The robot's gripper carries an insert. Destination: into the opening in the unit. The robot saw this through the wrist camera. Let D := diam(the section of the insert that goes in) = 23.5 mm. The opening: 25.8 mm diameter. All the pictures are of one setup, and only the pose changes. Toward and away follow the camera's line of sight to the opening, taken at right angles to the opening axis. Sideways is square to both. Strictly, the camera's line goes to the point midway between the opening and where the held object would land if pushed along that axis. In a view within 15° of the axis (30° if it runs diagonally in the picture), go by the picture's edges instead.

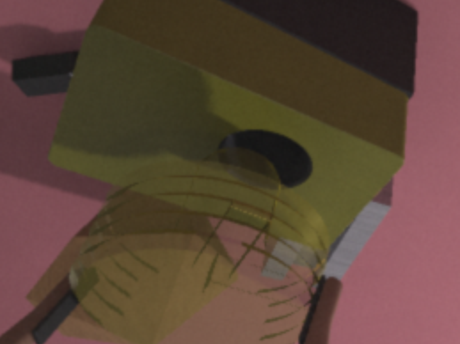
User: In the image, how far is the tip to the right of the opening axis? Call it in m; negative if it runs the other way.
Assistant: -0.006

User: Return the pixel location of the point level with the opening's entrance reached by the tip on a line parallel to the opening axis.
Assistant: (245, 160)

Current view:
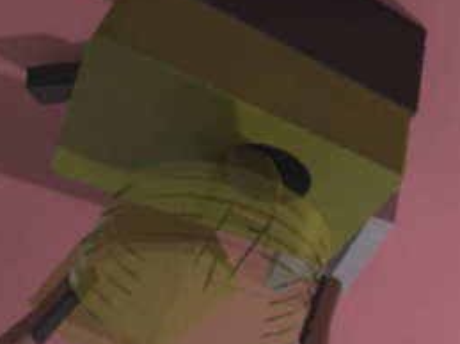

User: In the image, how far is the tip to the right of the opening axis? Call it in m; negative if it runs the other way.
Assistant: -0.006

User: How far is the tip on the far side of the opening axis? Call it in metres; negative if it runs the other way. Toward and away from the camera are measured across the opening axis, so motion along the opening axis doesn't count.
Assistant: -0.001

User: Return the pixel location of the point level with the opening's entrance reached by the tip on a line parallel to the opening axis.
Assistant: (244, 166)

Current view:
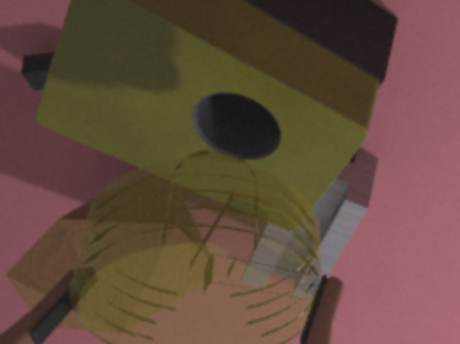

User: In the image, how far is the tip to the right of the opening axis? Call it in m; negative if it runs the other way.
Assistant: 0.000

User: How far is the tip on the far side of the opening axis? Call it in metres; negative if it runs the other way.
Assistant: 0.000

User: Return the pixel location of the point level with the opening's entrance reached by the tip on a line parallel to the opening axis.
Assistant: (238, 127)

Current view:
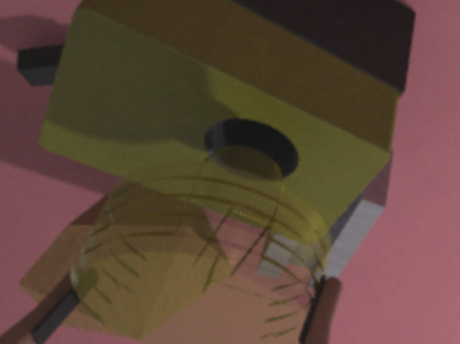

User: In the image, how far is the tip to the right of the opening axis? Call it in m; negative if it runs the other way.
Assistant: 0.000

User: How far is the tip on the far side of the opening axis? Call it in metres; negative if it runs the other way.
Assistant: 0.000

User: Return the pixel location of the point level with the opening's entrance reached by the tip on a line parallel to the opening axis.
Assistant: (252, 151)

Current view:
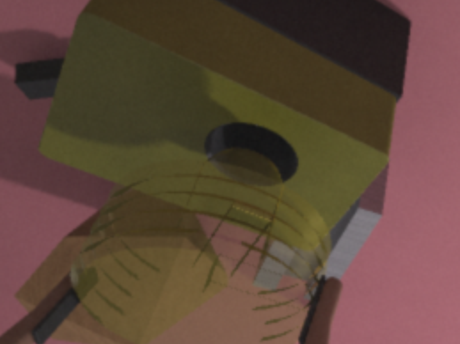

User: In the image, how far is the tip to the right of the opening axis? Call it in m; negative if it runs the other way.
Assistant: 0.000

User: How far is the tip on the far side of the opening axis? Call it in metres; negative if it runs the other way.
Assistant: -0.001

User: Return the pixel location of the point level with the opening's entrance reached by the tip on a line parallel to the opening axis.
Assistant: (251, 154)

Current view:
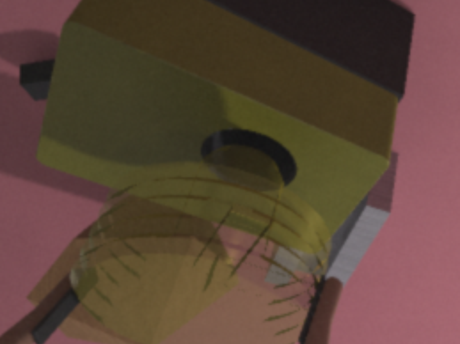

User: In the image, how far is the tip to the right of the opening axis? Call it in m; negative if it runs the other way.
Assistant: -0.001

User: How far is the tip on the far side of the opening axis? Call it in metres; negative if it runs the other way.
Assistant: 0.000

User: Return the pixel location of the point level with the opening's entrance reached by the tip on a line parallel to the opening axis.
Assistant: (247, 160)

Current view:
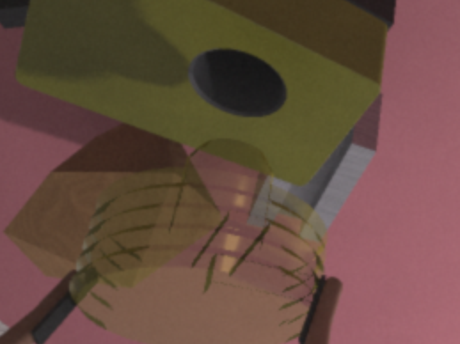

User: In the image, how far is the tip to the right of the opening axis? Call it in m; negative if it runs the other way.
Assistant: 0.004

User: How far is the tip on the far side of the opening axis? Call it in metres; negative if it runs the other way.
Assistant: 0.010

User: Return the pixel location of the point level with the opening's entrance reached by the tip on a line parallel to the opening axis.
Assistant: (246, 110)

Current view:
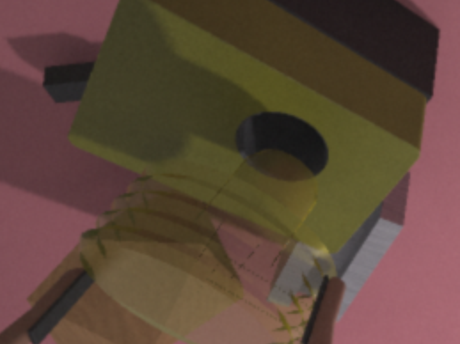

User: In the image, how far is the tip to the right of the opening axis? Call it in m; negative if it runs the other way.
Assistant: 0.004

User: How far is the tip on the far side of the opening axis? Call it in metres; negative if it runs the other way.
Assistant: 0.000

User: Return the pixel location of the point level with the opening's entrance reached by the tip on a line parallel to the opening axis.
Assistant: (294, 153)
